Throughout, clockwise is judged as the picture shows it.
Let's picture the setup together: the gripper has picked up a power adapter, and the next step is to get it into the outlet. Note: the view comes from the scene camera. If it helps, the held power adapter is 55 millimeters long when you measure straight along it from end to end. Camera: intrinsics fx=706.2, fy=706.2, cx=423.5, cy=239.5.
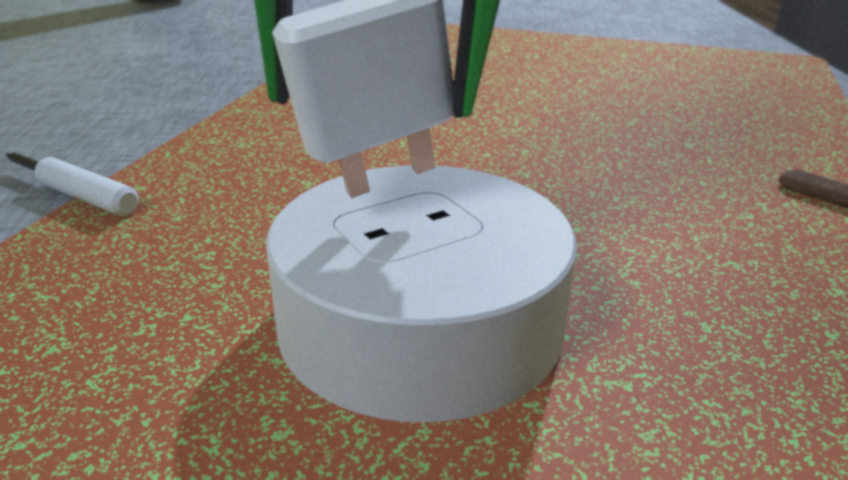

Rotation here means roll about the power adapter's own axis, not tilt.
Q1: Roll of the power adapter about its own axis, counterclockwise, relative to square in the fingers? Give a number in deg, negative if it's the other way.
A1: 25
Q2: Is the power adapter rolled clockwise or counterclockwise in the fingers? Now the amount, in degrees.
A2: Counterclockwise, 25°
